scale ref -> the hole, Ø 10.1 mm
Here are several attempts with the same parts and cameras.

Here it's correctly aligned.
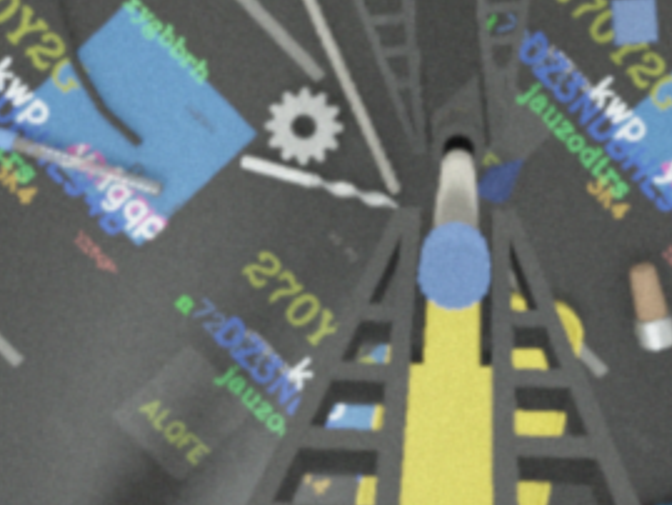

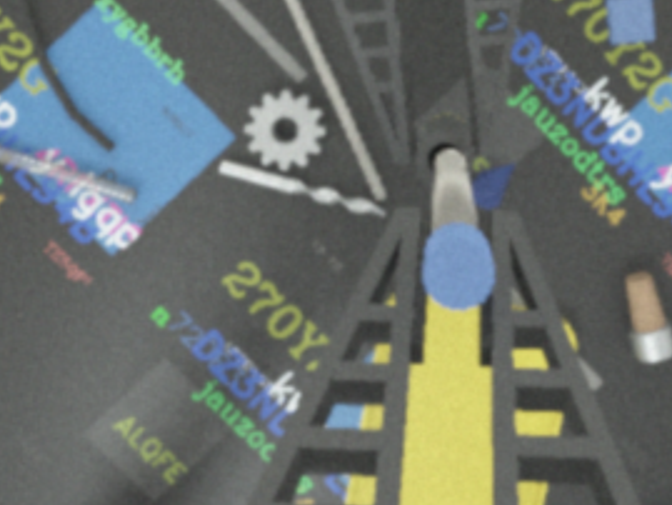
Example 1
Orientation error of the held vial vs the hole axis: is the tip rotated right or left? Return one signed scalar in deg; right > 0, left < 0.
-1

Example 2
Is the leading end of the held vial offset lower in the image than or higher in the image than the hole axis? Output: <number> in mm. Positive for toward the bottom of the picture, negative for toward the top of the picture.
0.0

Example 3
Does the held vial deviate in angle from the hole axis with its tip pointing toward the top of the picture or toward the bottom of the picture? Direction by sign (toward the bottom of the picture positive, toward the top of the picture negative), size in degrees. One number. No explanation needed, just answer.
0

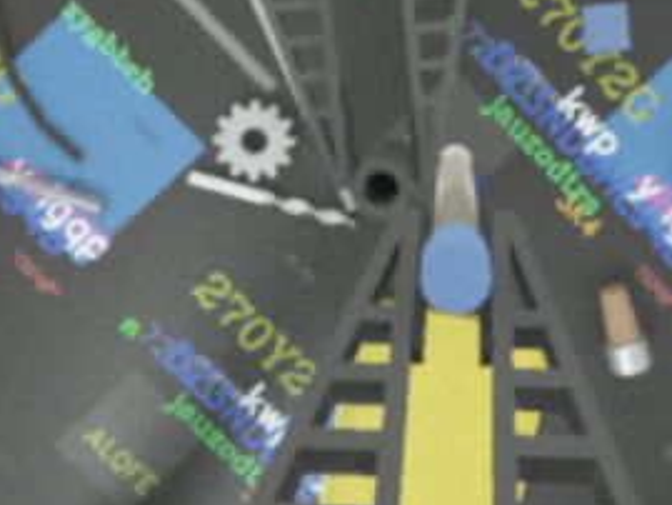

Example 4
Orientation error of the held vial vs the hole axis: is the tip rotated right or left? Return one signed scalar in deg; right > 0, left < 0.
0

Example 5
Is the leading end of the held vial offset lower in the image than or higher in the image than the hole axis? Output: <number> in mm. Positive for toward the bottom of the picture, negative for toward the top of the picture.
-8.1

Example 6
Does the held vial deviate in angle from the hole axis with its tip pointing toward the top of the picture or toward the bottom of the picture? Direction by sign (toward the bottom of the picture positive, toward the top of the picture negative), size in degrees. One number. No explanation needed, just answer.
-1

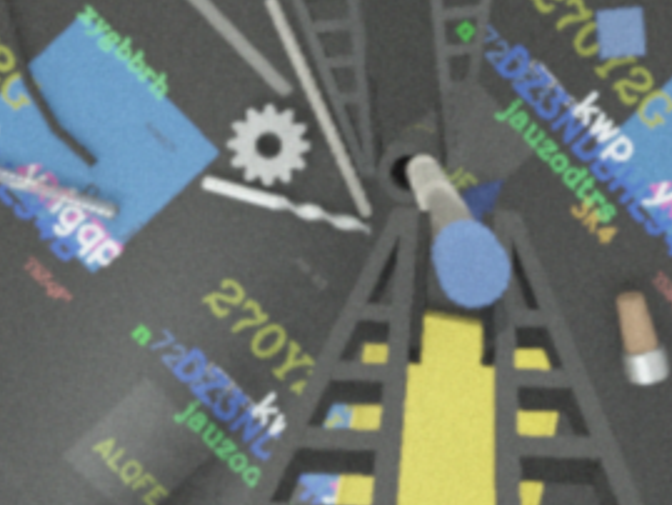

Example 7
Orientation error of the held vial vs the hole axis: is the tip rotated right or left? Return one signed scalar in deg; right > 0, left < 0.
-7

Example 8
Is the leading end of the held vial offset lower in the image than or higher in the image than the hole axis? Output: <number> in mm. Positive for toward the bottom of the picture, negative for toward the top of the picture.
-0.8

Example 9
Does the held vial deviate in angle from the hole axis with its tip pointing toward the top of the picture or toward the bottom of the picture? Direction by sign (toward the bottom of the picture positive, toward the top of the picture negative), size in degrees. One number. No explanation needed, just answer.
0

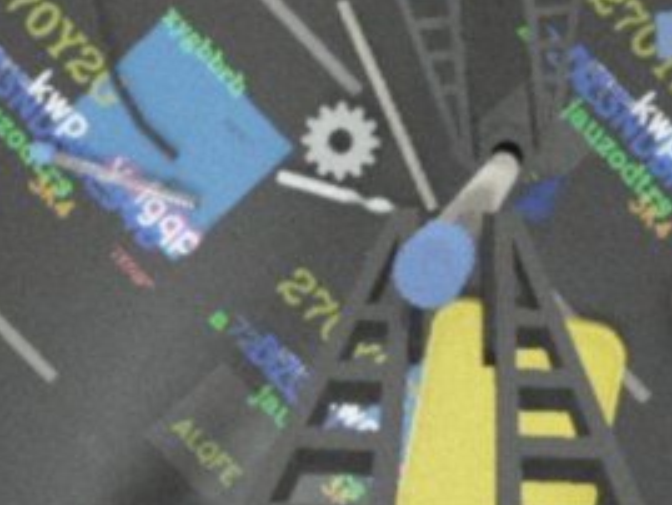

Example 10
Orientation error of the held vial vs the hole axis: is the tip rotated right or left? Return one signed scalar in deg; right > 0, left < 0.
7

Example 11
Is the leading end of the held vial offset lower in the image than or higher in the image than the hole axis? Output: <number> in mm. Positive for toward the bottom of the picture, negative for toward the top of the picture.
0.4

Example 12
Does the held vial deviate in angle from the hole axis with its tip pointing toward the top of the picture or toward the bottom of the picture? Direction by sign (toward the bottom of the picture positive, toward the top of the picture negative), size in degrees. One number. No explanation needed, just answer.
-1
